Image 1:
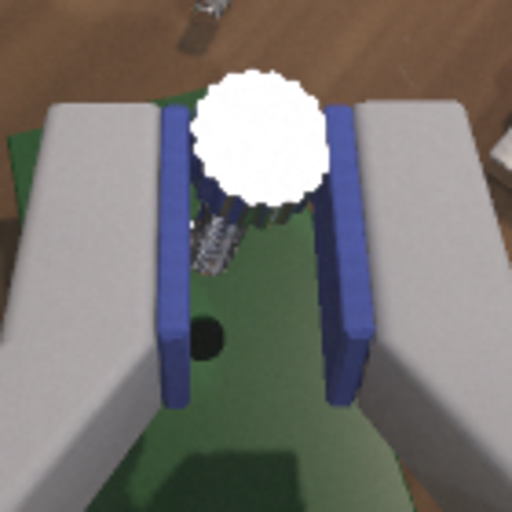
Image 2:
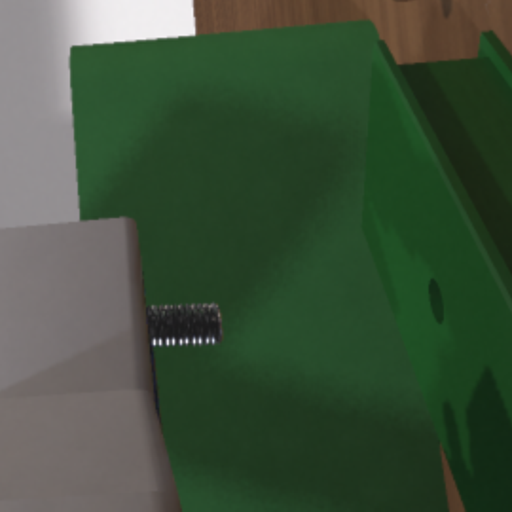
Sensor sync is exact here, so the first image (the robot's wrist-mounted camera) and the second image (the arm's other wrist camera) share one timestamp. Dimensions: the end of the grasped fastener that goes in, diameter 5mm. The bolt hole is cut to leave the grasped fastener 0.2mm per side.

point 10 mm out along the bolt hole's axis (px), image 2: x=350, y=305

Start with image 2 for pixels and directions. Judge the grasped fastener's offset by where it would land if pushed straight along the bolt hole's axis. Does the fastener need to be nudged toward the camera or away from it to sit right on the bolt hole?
Away from it
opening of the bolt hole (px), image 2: x=436, y=301
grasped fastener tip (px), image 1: x=207, y=252
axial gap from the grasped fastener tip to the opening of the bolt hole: 26.0 mm
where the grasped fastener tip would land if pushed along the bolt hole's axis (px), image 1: x=206, y=353

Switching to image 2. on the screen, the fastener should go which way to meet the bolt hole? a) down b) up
b

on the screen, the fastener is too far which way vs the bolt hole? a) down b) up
a

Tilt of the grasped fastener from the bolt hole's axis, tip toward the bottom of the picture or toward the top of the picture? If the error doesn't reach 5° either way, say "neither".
neither

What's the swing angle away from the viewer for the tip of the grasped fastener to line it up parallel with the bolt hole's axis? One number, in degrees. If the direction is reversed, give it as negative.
-11

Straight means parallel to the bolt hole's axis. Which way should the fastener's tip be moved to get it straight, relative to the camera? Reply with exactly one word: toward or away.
toward
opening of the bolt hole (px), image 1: x=202, y=337
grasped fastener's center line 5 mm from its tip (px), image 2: x=177, y=325
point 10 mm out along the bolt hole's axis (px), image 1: x=202, y=301
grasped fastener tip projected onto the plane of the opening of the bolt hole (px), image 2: x=441, y=313
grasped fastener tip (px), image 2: x=218, y=323

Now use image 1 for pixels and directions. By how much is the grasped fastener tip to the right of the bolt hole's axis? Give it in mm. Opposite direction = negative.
0.5

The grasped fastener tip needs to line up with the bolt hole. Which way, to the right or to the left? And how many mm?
left, 0.5 mm
